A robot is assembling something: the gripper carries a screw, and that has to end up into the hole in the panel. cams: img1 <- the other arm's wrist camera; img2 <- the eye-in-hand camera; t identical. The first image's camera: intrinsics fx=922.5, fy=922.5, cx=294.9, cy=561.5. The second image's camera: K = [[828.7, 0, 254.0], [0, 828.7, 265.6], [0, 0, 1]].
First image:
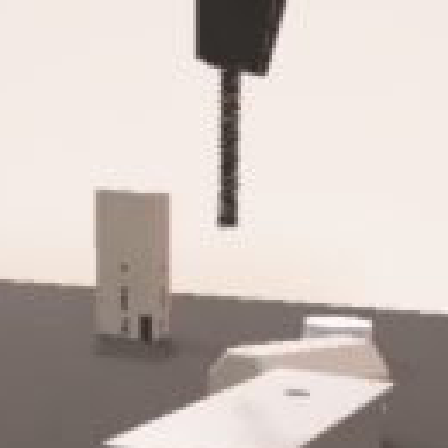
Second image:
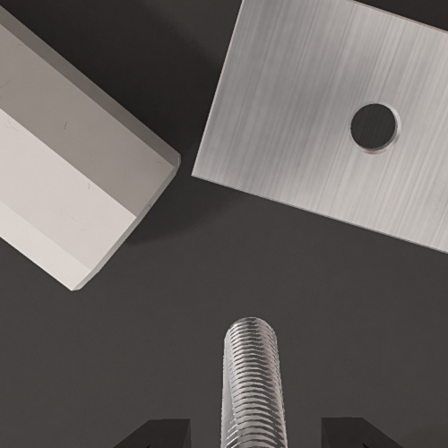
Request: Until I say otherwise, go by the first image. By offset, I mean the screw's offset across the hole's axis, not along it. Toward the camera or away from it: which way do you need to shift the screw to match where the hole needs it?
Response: Toward

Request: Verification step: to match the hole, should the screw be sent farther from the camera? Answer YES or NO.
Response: NO

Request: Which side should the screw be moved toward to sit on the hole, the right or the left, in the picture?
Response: right

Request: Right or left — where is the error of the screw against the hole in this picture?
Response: Left

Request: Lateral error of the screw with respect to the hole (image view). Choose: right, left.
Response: Left
